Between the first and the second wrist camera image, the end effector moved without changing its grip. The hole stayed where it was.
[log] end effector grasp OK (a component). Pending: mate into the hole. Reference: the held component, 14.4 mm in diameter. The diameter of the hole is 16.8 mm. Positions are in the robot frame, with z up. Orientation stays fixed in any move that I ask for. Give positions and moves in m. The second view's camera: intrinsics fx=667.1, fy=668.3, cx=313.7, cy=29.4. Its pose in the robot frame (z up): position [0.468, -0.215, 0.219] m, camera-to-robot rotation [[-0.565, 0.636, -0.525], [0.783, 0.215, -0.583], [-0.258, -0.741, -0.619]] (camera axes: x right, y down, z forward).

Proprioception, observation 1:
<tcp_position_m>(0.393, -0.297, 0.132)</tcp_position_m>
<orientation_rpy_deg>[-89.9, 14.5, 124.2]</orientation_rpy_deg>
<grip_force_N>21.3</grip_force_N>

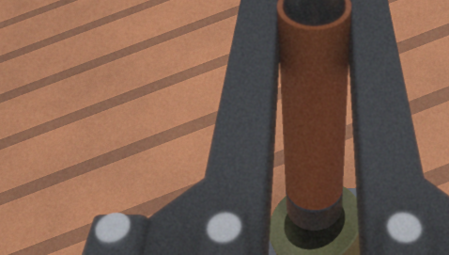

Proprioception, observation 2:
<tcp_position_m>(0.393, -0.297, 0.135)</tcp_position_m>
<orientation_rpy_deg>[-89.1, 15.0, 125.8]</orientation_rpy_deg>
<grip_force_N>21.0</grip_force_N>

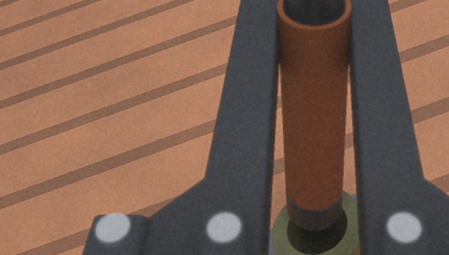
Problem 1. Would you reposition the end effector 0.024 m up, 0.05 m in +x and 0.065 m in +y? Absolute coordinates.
(0.443, -0.232, 0.159)
